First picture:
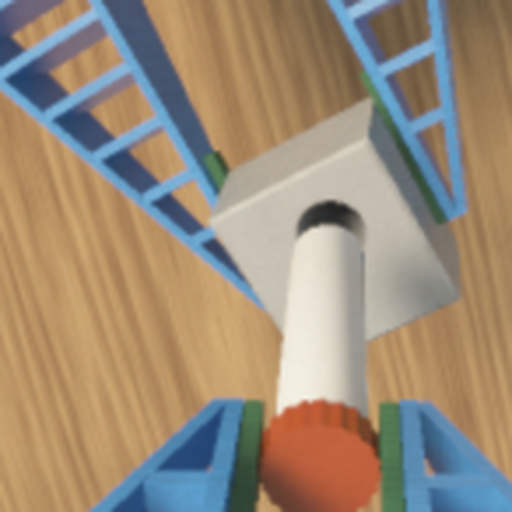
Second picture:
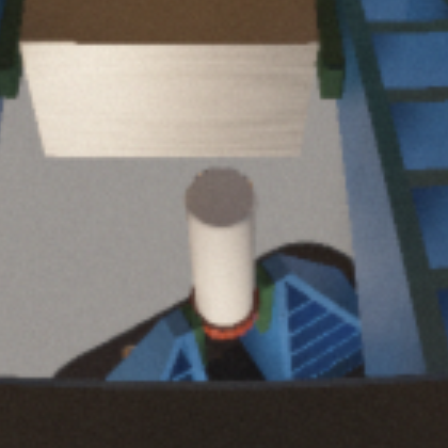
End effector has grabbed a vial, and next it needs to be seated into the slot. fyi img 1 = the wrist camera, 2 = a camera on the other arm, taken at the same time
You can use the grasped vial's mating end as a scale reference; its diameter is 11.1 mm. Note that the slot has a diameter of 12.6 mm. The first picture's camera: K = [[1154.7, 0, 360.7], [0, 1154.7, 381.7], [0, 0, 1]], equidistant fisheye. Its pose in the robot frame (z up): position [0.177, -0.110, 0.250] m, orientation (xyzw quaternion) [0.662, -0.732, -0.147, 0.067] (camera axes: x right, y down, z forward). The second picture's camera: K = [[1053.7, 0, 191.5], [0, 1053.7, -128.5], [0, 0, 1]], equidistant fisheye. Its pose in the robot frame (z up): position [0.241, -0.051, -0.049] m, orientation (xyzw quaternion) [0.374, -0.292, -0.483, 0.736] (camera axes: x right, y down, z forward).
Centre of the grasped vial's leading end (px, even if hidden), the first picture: (328, 255)
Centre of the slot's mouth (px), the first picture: (331, 233)
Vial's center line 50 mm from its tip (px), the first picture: (320, 444)
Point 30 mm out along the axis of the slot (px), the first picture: (316, 310)
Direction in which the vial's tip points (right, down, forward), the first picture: [-0.01, -0.53, 0.85]
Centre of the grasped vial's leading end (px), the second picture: (220, 197)
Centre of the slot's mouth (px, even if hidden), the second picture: (189, 80)
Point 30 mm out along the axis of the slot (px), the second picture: (189, 181)
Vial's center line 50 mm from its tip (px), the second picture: (224, 297)
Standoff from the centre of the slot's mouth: 0.0249 m
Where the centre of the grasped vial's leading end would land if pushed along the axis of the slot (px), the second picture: (224, 113)
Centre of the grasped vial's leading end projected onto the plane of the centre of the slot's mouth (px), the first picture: (339, 197)

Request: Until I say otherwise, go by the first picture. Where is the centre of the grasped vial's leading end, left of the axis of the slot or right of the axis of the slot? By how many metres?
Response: Right, 0.0002 m

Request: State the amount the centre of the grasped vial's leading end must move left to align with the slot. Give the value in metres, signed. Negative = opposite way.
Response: 0.0002

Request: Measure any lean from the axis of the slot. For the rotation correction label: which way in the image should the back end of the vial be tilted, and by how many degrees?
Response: Left, 4°

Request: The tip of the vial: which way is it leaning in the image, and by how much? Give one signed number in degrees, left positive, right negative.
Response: 4°

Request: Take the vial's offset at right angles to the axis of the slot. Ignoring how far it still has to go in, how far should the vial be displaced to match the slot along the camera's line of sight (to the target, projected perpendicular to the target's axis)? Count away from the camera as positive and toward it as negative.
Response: +7.1 mm

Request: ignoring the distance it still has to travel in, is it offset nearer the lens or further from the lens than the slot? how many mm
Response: nearer the lens, 7.1 mm

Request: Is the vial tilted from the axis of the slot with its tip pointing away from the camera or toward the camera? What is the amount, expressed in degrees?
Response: Toward, 1°

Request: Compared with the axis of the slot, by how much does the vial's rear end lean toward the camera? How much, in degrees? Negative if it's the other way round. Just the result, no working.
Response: -1

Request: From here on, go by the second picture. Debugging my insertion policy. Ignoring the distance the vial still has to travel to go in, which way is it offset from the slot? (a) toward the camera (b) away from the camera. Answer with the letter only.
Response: a

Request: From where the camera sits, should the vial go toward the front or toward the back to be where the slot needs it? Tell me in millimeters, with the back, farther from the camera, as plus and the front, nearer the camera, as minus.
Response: +5.1 mm
